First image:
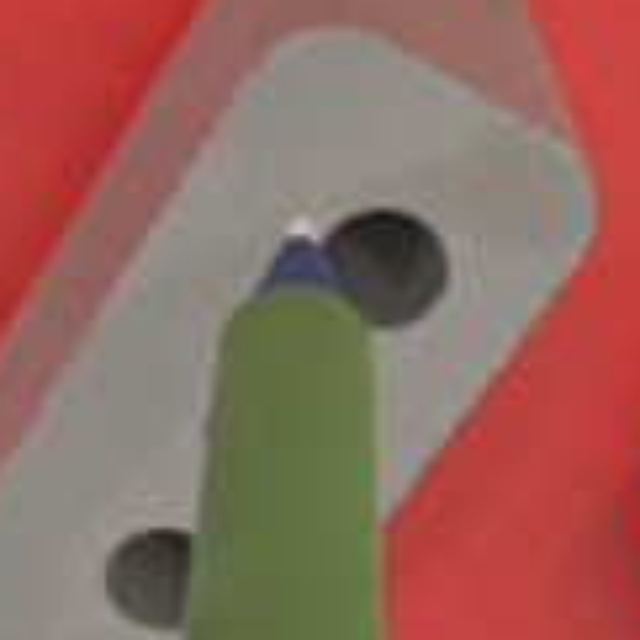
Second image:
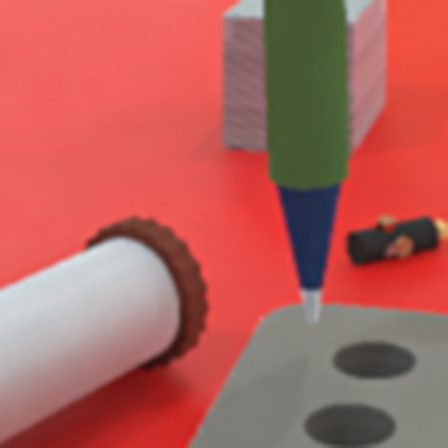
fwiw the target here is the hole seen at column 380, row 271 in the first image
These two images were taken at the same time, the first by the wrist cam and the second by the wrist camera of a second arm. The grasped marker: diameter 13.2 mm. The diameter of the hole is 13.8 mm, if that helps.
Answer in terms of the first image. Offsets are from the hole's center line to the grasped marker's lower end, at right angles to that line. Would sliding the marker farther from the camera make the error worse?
No

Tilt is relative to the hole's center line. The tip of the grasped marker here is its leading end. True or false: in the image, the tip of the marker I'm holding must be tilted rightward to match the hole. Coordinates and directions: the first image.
False

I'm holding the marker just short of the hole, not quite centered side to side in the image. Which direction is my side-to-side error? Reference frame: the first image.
Leftward.

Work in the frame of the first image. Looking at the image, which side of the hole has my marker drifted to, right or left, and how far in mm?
Left, 7.5 mm
